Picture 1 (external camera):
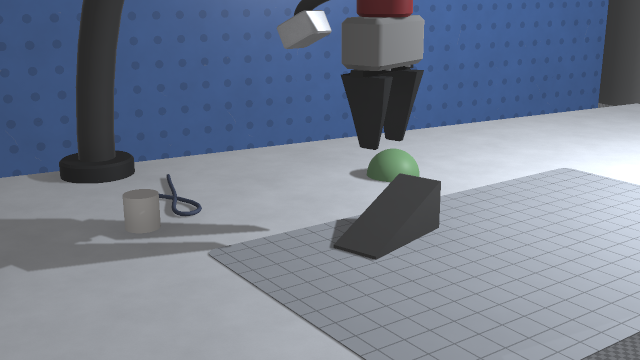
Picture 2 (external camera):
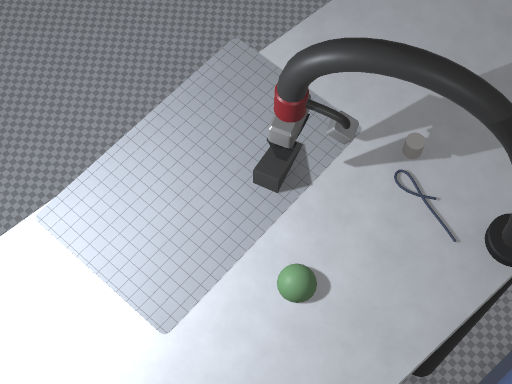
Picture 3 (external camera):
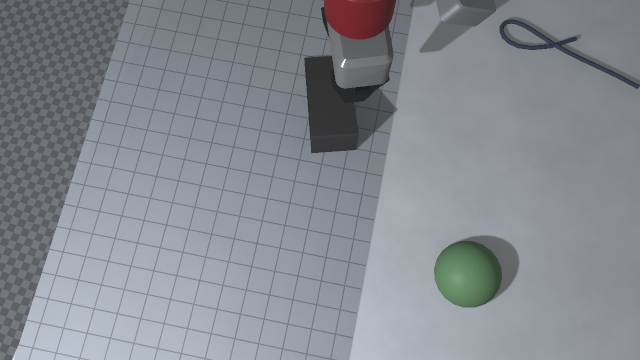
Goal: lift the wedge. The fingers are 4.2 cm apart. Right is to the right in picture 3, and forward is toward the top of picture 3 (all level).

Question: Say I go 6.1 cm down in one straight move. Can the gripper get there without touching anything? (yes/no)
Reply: no
